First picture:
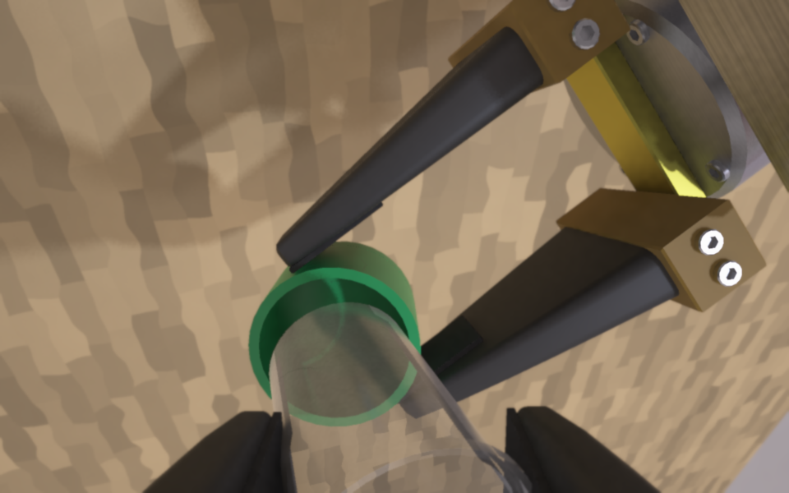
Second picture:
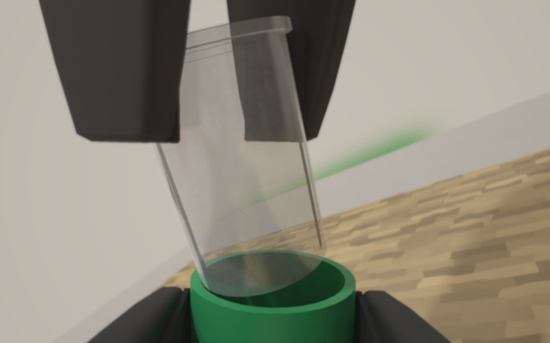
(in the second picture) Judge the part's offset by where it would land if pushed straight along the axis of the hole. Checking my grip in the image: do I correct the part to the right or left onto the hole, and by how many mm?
Right, 2.3 mm

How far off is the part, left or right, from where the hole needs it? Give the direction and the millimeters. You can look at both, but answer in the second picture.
2.3 mm left

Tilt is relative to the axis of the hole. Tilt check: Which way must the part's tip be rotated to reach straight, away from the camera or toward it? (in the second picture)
The tip must be rotated 11° toward the camera.

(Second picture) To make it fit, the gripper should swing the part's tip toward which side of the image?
Left

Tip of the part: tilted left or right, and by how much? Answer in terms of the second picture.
Right by 14°

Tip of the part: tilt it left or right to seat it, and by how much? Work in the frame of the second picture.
Left by 14°
